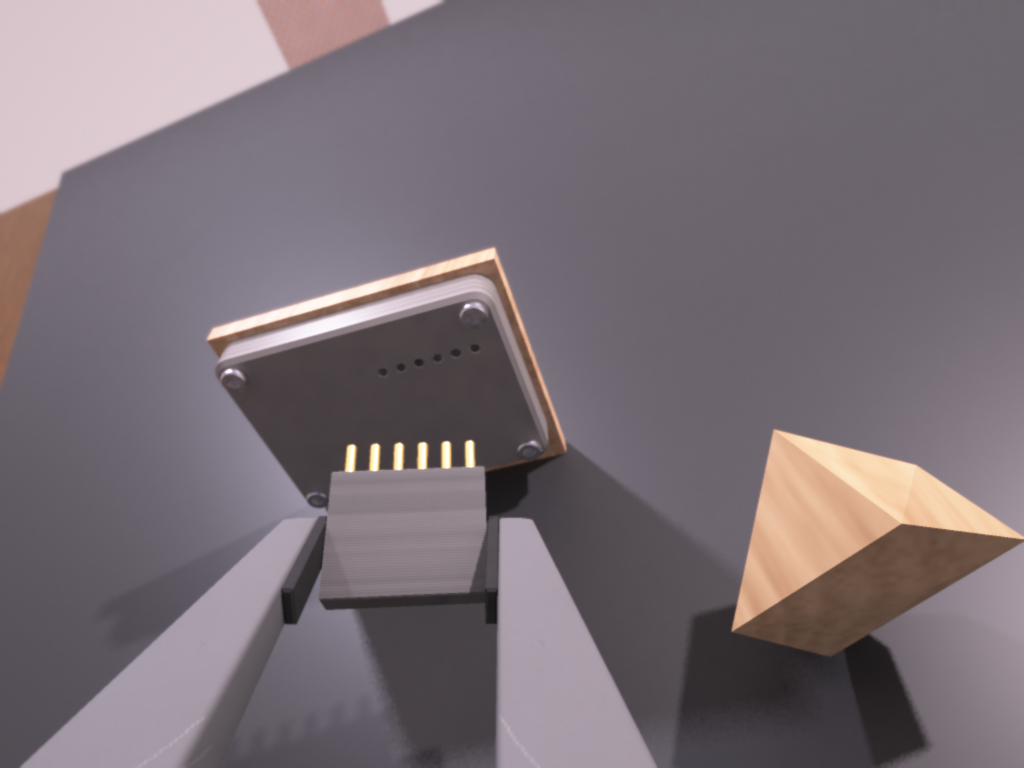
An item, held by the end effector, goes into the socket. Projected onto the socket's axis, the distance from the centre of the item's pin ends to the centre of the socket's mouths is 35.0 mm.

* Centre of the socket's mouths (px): [428, 361]
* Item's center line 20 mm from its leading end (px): [408, 532]
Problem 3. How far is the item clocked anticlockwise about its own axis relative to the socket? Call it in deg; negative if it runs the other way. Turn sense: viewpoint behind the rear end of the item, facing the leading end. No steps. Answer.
-18
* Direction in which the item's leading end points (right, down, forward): [-0.05, -0.82, 0.57]
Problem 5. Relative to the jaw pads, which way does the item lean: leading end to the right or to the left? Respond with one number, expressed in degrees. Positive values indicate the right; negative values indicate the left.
-3
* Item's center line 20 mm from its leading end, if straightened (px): [400, 516]
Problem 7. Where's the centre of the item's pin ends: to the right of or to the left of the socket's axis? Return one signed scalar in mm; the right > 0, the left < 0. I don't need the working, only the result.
-1.2
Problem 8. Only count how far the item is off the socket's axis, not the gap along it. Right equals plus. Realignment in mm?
1.2 mm
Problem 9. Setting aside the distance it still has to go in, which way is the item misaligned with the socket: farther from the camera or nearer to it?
Nearer
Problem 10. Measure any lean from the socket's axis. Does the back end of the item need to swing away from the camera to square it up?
No
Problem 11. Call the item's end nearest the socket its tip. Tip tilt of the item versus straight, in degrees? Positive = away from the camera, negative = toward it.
-16°
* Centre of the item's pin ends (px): [411, 445]
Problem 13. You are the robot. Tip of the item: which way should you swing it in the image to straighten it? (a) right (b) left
a
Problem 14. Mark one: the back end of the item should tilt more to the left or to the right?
left
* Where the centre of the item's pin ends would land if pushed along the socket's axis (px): [424, 350]
